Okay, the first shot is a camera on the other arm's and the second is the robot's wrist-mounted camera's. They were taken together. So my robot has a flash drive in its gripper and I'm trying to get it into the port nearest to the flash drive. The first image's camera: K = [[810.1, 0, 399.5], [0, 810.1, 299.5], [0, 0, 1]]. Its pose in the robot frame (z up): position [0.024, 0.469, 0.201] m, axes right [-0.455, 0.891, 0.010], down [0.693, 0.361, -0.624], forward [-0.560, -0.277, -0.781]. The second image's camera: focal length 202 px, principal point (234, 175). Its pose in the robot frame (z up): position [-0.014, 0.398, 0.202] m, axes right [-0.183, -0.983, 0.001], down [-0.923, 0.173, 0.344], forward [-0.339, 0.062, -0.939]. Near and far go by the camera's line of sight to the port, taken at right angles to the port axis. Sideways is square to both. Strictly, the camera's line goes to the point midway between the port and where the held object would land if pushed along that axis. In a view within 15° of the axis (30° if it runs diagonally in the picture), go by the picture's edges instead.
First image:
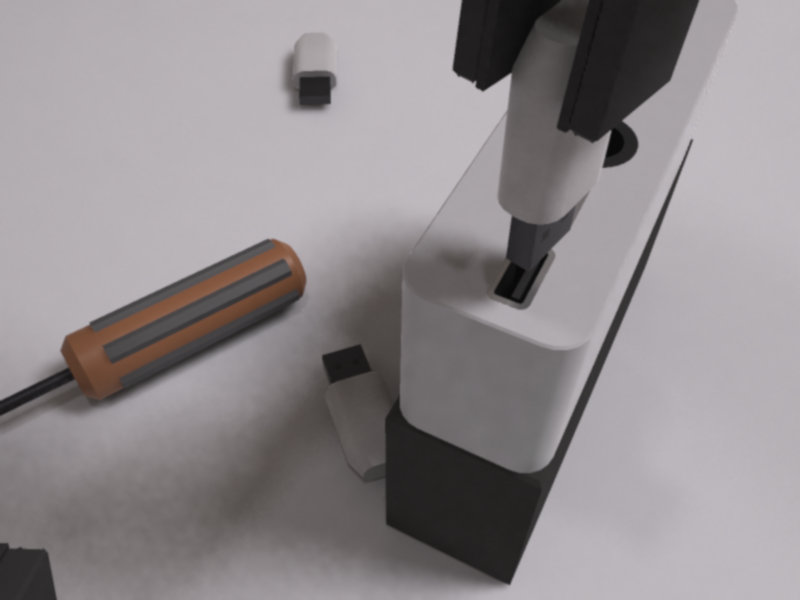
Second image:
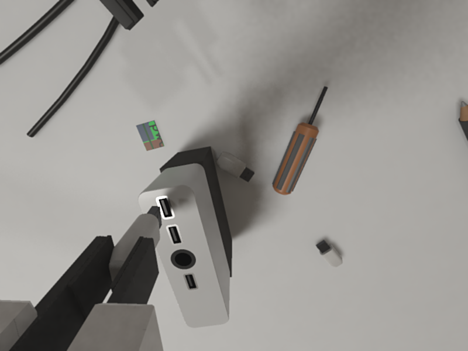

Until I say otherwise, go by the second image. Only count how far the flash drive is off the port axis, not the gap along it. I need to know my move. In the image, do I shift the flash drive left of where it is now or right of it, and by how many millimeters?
Right of it, 1.6 mm

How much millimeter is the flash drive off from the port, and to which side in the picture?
1.6 mm to the left

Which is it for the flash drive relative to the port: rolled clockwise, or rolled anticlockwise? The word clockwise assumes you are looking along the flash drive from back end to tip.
Clockwise

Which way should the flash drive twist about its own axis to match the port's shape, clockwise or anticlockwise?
Anticlockwise

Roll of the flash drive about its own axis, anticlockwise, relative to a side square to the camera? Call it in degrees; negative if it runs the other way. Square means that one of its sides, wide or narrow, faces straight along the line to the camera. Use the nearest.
31
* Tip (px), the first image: (538, 244)
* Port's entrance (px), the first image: (521, 273)
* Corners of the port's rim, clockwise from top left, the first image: (521, 243), (549, 253), (522, 305), (492, 293)
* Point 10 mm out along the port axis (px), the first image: (529, 231)
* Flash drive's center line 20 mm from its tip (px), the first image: (556, 144)
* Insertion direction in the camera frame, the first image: [-0.01, 0.62, 0.78]
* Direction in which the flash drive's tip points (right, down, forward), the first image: [0.01, 0.64, 0.77]
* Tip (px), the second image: (157, 215)
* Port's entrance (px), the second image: (165, 207)
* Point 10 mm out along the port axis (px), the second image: (159, 217)
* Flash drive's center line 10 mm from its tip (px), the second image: (150, 226)
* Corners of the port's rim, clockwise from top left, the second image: (157, 199), (166, 197), (172, 216), (164, 217)
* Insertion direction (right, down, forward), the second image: [0.00, -0.34, 0.94]
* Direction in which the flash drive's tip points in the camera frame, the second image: [-0.03, -0.35, 0.94]
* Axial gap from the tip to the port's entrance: 8.5 mm
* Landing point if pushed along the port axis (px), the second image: (162, 207)
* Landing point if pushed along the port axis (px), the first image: (531, 278)

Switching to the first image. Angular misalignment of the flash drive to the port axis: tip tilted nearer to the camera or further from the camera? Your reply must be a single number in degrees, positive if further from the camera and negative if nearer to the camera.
-1
